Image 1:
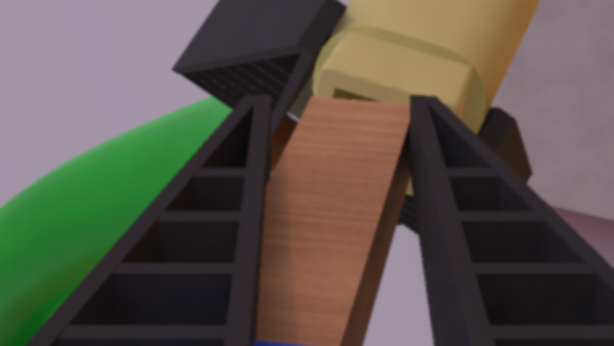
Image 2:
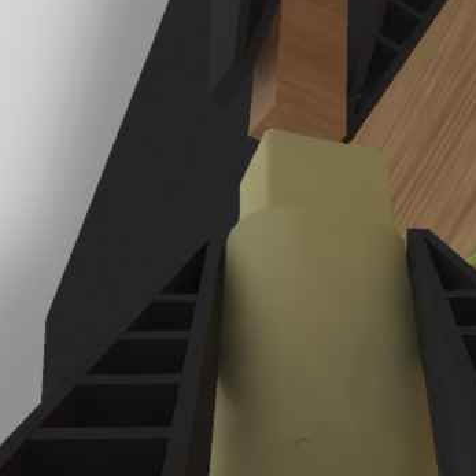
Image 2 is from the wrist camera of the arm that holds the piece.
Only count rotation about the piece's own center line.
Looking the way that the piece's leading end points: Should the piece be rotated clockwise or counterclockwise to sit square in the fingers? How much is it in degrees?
Counterclockwise, 18°
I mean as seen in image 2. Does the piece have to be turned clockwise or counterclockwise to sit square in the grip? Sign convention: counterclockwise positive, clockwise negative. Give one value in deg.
+18
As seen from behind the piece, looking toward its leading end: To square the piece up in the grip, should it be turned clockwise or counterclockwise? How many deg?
Counterclockwise, 18°
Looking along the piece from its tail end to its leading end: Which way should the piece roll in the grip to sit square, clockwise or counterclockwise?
Counterclockwise
